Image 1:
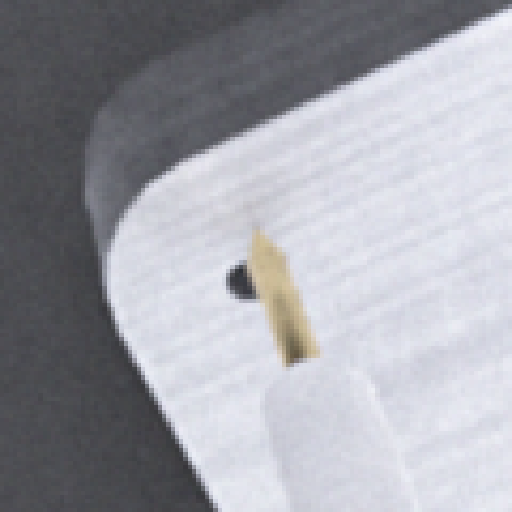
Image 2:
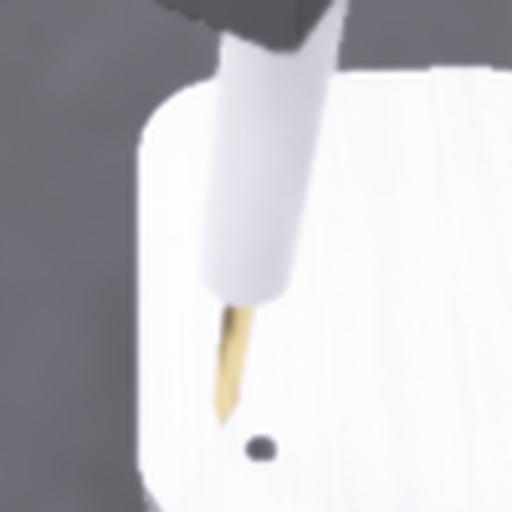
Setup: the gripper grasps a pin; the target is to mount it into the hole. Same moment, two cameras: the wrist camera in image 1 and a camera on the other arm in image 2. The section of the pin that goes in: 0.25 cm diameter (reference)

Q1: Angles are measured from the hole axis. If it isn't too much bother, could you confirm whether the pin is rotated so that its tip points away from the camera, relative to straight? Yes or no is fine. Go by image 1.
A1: No
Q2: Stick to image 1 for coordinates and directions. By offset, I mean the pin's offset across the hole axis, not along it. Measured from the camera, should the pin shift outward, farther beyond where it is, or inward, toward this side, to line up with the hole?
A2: Outward
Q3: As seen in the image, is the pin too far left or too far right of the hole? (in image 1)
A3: Too far right
